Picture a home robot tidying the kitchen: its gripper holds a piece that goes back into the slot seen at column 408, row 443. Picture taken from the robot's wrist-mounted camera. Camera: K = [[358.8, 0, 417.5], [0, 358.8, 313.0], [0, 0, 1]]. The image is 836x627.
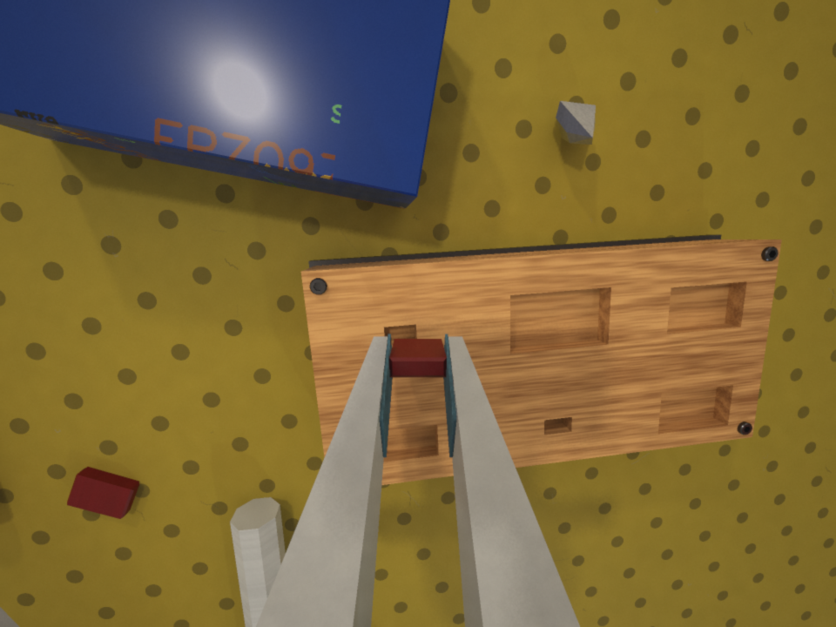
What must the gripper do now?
Tilt the piece's rear end 6° right and 3° away from the camera, pivoting on its leading end. Twist it 3° counterclockwise, as seen from its rear end. Move the piece 12 mm left and 42 mm away from the camera. Then guide it straight in.
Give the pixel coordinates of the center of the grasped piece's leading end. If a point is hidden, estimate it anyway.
(418, 346)
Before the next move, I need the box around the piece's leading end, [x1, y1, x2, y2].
[397, 340, 438, 352]
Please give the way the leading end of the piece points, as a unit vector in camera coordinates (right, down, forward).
[0.00, -0.17, 0.99]
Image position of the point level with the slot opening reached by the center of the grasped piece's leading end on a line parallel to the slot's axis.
(415, 339)
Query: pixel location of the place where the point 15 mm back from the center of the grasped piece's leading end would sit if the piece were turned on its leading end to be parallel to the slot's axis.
(423, 360)
